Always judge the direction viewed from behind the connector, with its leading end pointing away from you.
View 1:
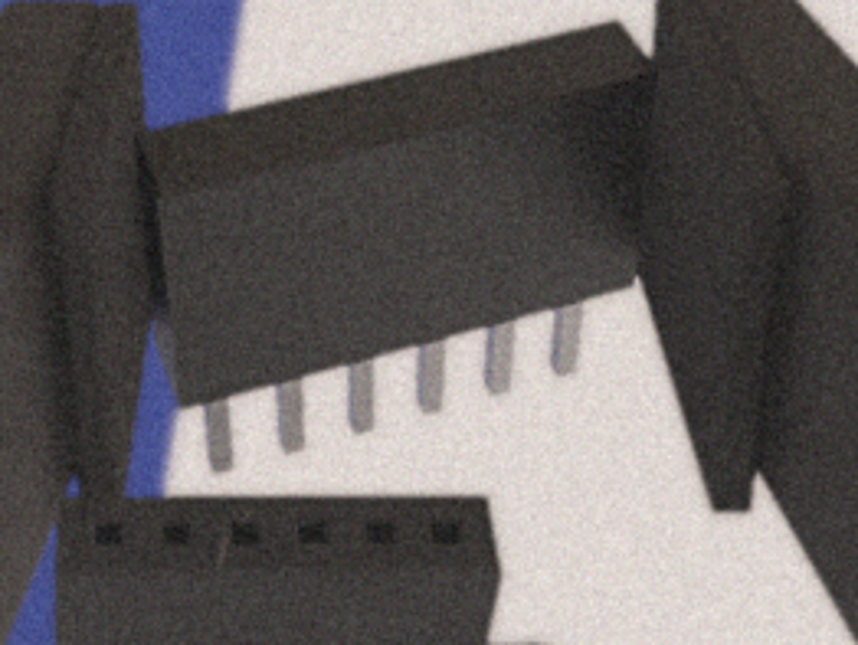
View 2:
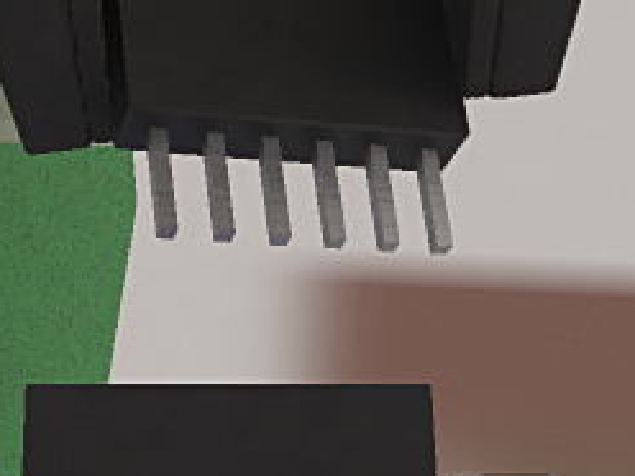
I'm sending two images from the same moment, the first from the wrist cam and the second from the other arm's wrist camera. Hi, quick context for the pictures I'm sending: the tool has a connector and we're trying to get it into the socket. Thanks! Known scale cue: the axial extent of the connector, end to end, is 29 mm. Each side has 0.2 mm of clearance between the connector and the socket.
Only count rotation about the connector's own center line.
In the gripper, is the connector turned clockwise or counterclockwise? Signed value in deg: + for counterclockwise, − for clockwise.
19
